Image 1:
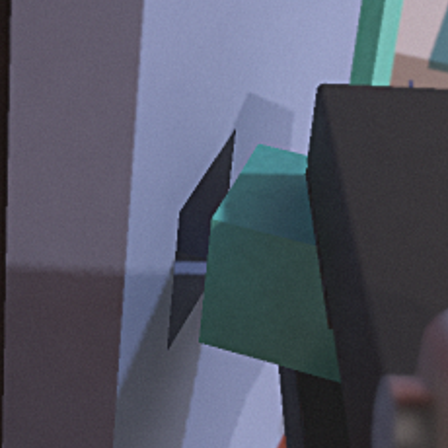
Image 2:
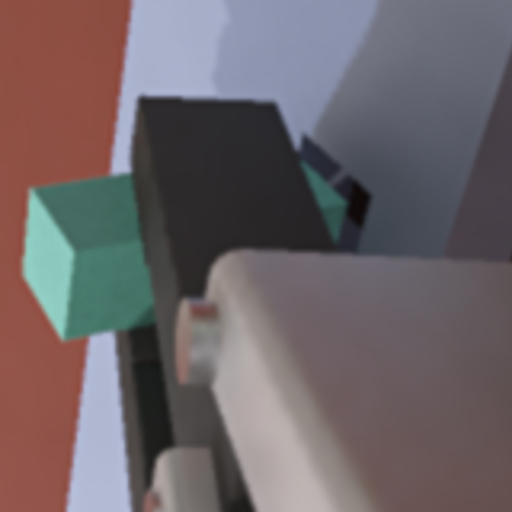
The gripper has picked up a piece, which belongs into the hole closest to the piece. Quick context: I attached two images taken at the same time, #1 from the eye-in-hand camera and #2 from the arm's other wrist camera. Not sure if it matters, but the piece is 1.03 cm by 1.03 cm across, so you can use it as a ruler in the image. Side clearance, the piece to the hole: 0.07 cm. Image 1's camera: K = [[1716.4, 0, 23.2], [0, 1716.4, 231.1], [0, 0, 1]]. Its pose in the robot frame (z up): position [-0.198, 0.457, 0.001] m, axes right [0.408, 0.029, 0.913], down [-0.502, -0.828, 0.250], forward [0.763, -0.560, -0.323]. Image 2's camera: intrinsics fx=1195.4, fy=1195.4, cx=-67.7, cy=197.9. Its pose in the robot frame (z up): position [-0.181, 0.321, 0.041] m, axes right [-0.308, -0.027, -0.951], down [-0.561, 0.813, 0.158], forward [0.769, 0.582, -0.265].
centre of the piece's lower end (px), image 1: (228, 242)
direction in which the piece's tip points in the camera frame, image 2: [0.95, -0.15, 0.26]
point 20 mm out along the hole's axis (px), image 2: (140, 245)
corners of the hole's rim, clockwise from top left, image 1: (235, 127), (221, 262), (166, 352), (179, 211)
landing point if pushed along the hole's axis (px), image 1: (201, 235)
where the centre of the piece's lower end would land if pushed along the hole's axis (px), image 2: (323, 214)
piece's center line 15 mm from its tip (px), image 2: (168, 242)
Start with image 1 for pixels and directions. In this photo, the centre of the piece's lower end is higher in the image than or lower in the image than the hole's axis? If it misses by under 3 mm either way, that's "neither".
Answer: neither
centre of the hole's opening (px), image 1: (201, 239)
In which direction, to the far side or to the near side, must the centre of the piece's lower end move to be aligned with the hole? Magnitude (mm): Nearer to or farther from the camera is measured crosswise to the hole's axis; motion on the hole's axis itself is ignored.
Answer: 0.2 mm to the far side
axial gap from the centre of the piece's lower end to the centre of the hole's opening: 1.9 mm
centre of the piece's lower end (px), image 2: (305, 217)
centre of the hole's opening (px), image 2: (323, 211)
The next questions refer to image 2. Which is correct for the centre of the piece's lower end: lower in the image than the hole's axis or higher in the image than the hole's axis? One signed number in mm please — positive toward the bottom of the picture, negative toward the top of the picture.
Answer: 0.3
